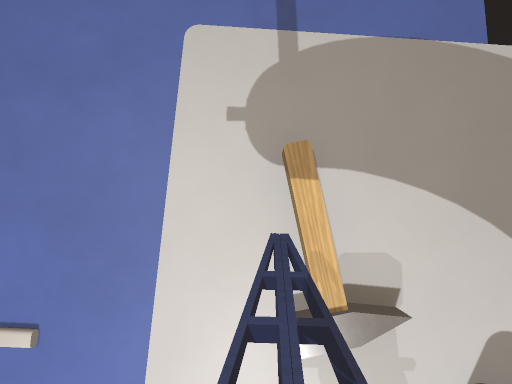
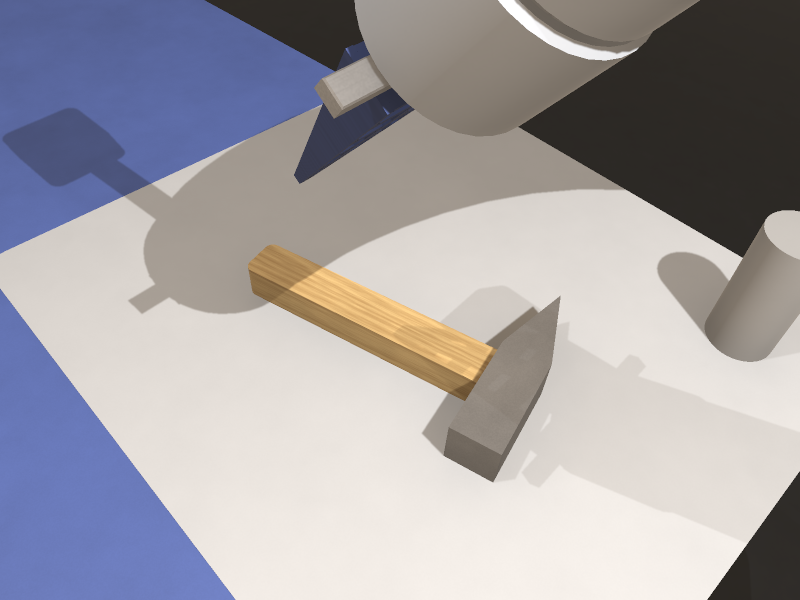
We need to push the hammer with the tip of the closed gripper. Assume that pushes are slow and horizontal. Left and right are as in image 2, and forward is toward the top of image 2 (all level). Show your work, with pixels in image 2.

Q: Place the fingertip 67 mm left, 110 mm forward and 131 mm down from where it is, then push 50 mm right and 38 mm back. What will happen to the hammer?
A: Center of mass: [495, 384]
Path: [230, 225] to [300, 268]
The line of the push goes through the center of mass.
That leaves almost no lever to turn it.
Answer: It slides along with almost no turn.
